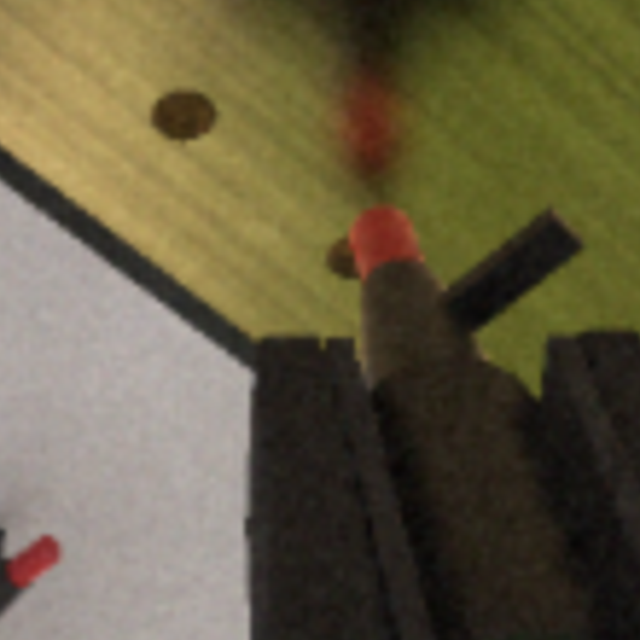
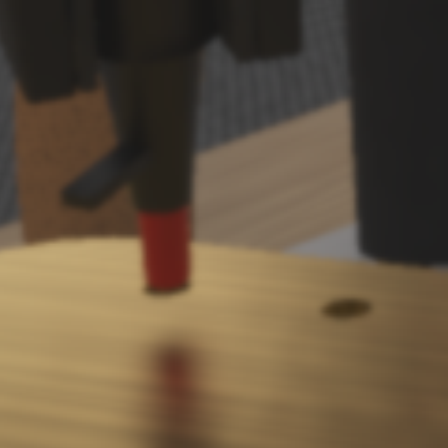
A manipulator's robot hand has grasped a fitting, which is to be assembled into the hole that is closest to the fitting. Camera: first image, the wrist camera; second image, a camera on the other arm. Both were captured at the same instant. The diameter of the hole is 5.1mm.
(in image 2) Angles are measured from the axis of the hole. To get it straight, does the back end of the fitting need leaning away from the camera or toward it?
Away from the camera

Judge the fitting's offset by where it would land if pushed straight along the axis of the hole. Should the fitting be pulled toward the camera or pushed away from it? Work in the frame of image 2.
pushed
